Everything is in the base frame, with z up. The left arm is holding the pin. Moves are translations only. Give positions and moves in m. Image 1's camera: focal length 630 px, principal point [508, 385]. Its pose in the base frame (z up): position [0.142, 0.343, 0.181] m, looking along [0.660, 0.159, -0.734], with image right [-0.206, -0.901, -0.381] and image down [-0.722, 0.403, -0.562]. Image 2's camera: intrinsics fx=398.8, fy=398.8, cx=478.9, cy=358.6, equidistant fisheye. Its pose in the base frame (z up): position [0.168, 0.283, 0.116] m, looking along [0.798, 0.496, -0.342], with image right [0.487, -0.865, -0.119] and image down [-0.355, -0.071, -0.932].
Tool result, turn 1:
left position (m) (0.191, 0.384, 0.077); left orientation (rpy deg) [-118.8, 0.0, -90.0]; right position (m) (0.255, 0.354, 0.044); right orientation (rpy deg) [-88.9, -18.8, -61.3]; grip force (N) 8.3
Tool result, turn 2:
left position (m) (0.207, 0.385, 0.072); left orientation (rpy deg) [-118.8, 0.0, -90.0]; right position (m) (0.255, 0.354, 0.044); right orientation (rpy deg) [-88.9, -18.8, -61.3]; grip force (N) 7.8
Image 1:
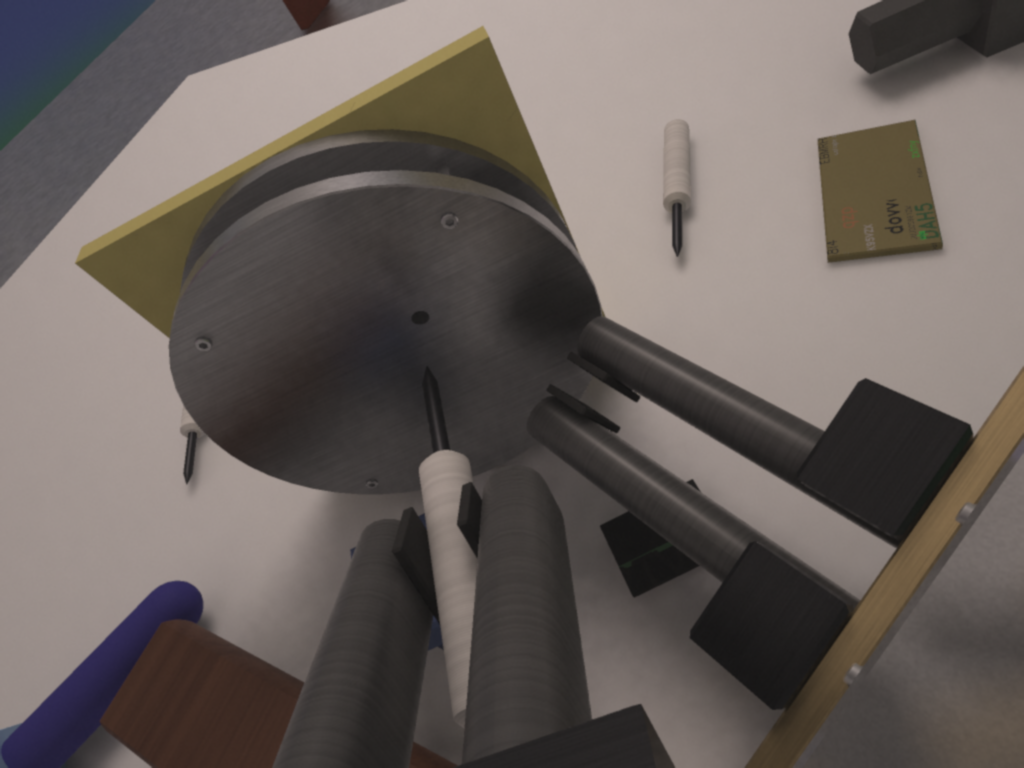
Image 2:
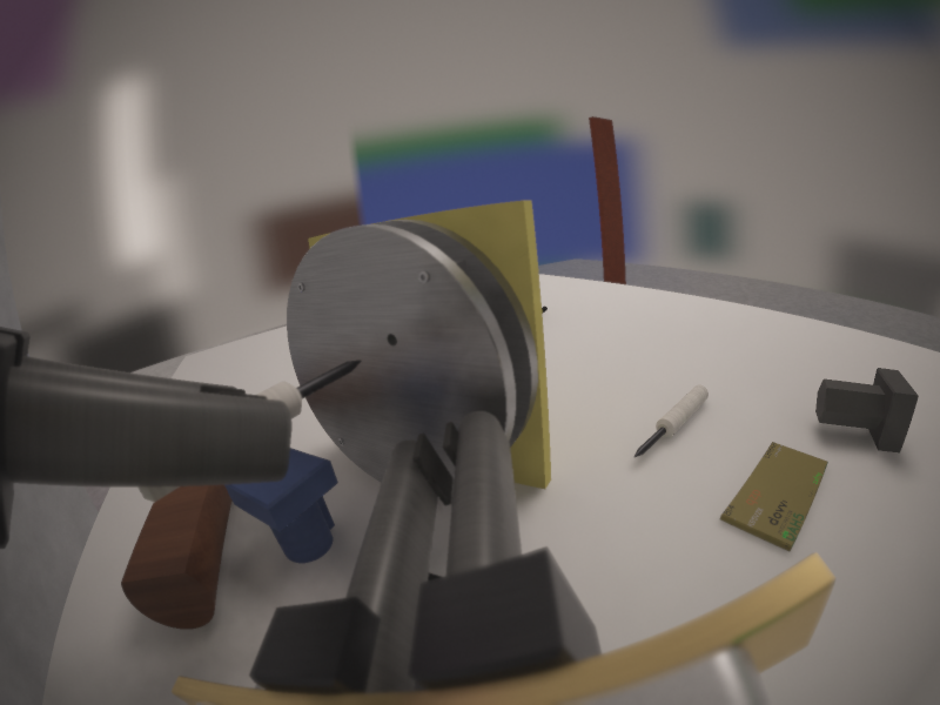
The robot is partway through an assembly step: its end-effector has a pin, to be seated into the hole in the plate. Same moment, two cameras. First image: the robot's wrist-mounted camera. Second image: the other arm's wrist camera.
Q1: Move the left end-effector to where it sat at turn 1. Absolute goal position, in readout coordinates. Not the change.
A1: (0.191, 0.384, 0.077)
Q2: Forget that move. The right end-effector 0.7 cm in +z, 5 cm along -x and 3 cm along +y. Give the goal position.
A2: (0.205, 0.384, 0.051)
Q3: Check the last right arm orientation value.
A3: [-88.9, -18.8, -61.3]
